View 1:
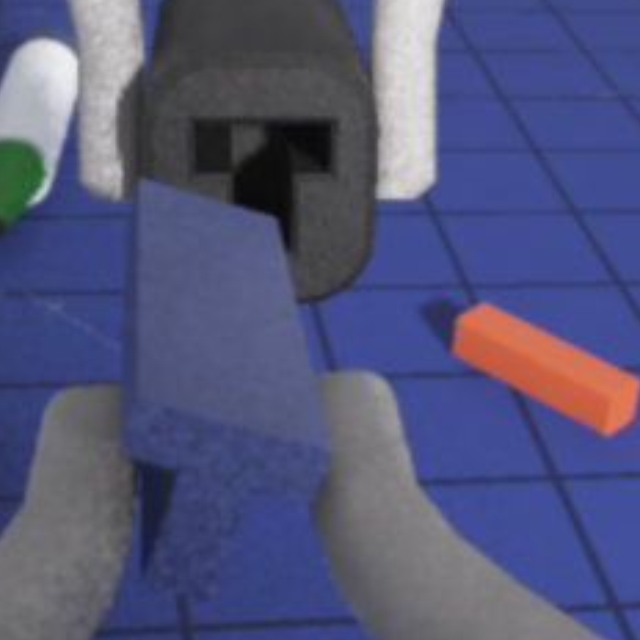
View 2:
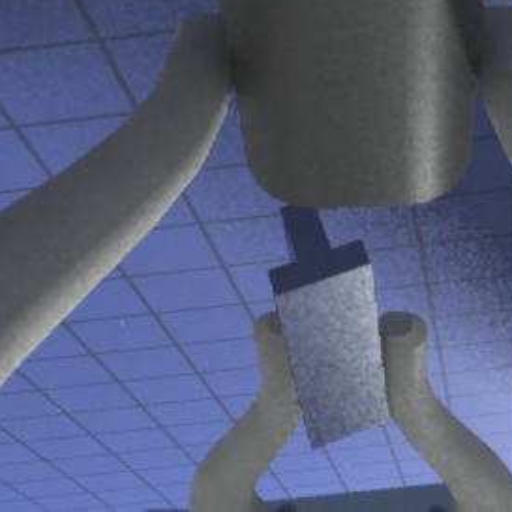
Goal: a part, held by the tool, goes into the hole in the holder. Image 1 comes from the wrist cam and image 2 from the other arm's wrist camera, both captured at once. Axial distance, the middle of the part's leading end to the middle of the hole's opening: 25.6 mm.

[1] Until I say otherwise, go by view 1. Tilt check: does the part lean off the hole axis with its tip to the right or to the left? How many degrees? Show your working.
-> Tip at (187, 262)
30 mm back along its center line: (196, 399)
If it were straight, that would be at (180, 404)
The difference has a component of 16.6 px to the right
At about 13.16 px/mm, that's 16.6 / 13.16 = 1.3 mm
Its rear end leans asin(1.3 / 30) = 2° that way, so its tip points to the left
So: 2° left
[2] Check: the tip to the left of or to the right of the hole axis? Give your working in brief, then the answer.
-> Tip at (187, 262), hole at (262, 190)
Gap along the axis ≈ 25.6 mm
Pushed straight in, it lands at (191, 177)
Its miss has a component of 71.0 px to the left
Scale that way ≈ 9.19 px/mm
Offset = 71.0 / 9.19 = 7.7 mm
So: left
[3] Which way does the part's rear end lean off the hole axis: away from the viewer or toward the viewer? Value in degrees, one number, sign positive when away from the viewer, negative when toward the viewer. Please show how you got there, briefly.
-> If it were straight, the part would be seen about 21° from end-on
It's seen about 20° from end-on
Its rear end leans 21 - 20 = 1° toward the viewer, so its tip points away from the viewer
So: -1
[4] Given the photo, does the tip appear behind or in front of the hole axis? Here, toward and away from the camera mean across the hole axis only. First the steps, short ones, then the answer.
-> View 1: tip at (187, 262), hole at (262, 190)
View 2: tip at (309, 239), hole at (361, 109)
Let g be the gap along the axis, d the offset away from view 1's camera, and s the offset to the right in view 1
s ≈ -7.7 mm
In view 1 it looks 6.1 mm out along the axis: 0.32 g + 0.95 d + 0.07 s = 6.1
In view 2 it looks 17.3 mm out along the axis: 0.64 g - 0.77 d + 0.03 s = 17.3
Solving: g = 25.5 mm, d = -1.6 mm
So: in front
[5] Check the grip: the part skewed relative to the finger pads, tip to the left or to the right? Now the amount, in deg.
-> 2° left
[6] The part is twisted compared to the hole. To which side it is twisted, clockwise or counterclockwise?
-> Clockwise
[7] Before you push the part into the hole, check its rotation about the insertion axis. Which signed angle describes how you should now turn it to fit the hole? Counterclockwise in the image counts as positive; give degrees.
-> +18°
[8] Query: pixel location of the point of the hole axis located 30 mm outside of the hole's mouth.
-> (271, 294)
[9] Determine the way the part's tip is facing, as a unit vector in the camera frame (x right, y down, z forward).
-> [-0.10, -0.39, 0.92]
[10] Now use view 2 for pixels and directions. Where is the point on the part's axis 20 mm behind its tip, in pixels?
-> (323, 315)
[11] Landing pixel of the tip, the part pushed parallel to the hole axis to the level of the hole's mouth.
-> (296, 120)
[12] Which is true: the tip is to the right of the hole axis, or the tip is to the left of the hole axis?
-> left
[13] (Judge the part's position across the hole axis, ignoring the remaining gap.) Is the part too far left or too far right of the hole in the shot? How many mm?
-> Left, 7.8 mm
